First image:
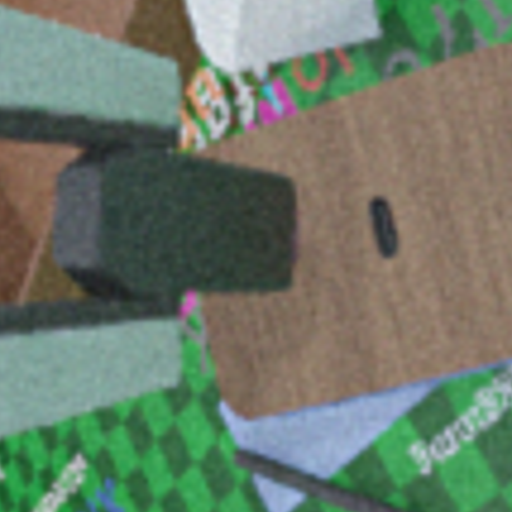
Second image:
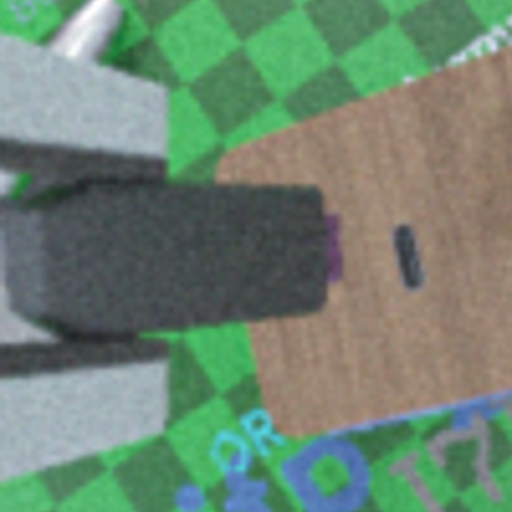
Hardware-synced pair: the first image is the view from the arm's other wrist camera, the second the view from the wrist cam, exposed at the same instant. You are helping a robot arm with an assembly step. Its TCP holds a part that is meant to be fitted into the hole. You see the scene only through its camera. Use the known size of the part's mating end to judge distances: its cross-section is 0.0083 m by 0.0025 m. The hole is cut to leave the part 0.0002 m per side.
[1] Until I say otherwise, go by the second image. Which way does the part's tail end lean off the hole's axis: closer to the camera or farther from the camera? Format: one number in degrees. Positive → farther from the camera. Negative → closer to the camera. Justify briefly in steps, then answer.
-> Tip at [334, 247]
30 mm back along its center line: [158, 256]
If it were straight, that would be at [172, 250]
The difference has a component of 14.2 px farther from the camera
At about 8.05 px/mm, that's 14.2 / 8.05 = 1.8 mm
Its tail end leans asin(1.8 / 30) = 3° that way, so its tip points closer to the camera
Final answer: 3
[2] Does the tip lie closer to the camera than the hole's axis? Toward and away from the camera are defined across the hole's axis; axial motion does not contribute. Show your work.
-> The second image: tip at [334, 247], hole at [407, 257]
The first image: tip at [290, 235], hole at [384, 227]
Let g be the gap along the axis, d the offset away from the second image's camera, and s the offset downward in the second image
s ≈ -1.4 mm
In the second image it looks 8.5 mm out along the axis: 0.46 g + 0.89 d + 0.01 s = 8.5
In the first image it looks 11.9 mm out along the axis: 0.39 g - 0.92 d + 0.07 s = 11.9
Solving: g = 24.0 mm, d = -2.9 mm
Final answer: Yes
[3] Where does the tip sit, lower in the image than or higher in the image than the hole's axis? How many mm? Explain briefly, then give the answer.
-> Tip at [334, 247], hole at [407, 257]
Gap along the axis ≈ 23.9 mm
Pushed straight in, it lands at [426, 246]
Its miss has a component of 10.3 px up in the image
Scale that way ≈ 7.46 px/mm
Offset = 10.3 / 7.46 = 1.4 mm
Final answer: Higher, 1.4 mm
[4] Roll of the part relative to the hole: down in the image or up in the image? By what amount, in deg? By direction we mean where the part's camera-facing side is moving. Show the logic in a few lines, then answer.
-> Across its tip, its midline runs from [333, 212] to [334, 283]
Matched to the hole, that would run from [326, 213] to [342, 282]
So it's rolled about 15° down in the image
Final answer: Down, 15 degrees
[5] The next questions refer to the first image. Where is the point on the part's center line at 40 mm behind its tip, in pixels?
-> [119, 220]
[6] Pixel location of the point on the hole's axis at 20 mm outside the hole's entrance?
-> [324, 224]
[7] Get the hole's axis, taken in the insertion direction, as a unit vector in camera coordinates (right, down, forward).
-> [0.38, 0.02, 0.93]
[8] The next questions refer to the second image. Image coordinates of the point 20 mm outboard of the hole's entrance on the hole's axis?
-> [330, 259]
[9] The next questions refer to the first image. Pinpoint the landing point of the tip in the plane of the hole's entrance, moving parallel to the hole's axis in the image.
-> [366, 237]
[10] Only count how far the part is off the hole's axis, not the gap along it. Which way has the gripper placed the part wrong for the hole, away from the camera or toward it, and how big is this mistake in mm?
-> Away from the camera, 2.8 mm.
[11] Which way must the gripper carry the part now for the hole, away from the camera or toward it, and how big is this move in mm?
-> Toward the camera, 2.8 mm.
